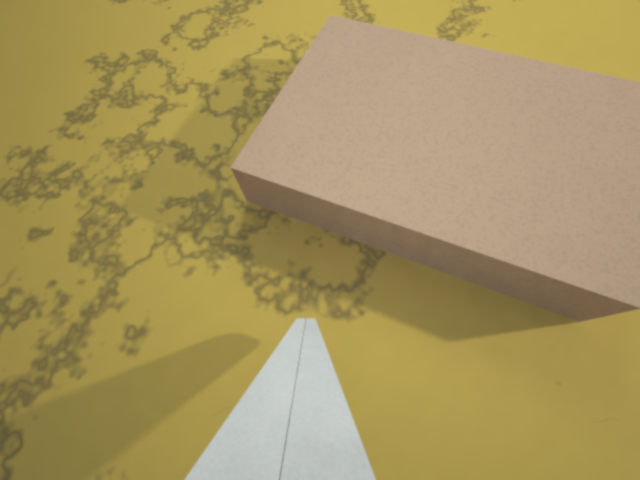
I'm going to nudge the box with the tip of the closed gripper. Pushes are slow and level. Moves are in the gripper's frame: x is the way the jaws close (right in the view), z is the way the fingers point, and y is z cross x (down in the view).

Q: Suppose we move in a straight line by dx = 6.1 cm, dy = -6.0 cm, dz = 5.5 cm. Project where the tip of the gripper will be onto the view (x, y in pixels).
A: (426, 162)

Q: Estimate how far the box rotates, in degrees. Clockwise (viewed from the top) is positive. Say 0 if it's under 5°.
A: 0
